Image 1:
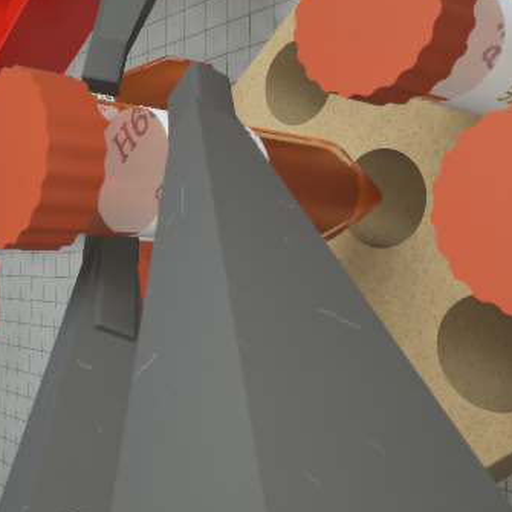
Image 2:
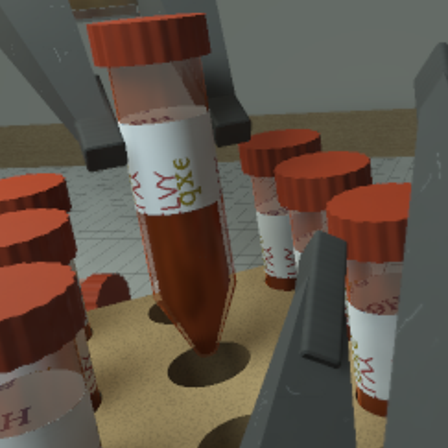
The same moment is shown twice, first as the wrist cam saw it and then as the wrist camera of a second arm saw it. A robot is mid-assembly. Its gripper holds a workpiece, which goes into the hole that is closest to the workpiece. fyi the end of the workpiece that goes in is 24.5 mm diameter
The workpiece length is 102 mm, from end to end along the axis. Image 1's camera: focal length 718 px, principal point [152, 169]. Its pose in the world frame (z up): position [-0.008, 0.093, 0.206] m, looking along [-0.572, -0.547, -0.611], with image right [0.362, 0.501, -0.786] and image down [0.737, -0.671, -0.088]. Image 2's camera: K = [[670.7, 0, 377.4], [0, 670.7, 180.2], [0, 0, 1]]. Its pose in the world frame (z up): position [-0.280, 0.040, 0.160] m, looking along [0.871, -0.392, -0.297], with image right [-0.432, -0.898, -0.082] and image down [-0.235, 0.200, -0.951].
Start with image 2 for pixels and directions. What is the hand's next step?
It's lined up and straight, so push it straight in.
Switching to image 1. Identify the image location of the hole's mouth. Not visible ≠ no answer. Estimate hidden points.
[380, 198]
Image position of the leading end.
[371, 197]
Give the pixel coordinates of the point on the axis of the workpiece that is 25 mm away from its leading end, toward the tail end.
[306, 190]
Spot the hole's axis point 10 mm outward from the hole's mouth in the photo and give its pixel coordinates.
[356, 195]
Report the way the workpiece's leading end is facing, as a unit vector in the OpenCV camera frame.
[0.79, 0.09, 0.61]
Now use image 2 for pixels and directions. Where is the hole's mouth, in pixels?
[209, 363]
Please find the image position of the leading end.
[207, 352]
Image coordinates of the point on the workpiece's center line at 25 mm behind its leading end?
[194, 279]
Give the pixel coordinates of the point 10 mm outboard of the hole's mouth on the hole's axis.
[204, 335]
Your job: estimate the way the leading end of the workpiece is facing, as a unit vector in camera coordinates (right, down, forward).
[0.08, 0.95, 0.30]
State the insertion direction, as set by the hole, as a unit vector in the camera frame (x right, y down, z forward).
[0.08, 0.95, 0.30]
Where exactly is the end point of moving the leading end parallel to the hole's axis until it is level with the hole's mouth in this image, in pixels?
[209, 363]
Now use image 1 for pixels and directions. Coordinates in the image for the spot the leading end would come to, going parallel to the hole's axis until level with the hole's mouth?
[380, 198]
